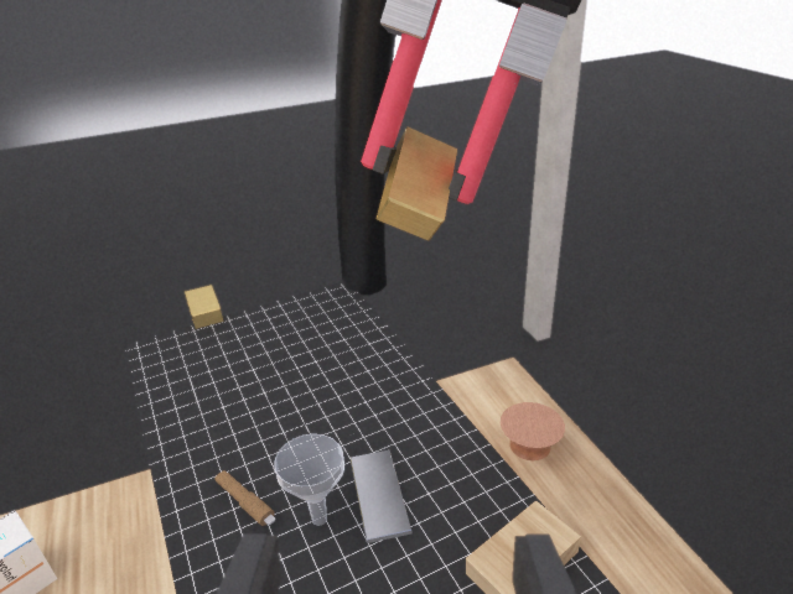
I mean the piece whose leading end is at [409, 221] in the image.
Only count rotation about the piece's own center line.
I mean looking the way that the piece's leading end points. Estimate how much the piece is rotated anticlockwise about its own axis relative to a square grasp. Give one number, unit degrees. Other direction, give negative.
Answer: 12
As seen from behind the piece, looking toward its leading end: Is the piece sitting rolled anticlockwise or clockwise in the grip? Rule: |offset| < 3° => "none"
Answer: Anticlockwise
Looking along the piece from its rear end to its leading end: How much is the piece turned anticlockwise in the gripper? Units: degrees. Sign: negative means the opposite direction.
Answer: 12
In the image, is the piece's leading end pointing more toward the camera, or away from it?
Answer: Toward
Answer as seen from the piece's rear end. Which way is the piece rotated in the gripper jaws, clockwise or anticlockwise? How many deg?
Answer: Anticlockwise, 12°
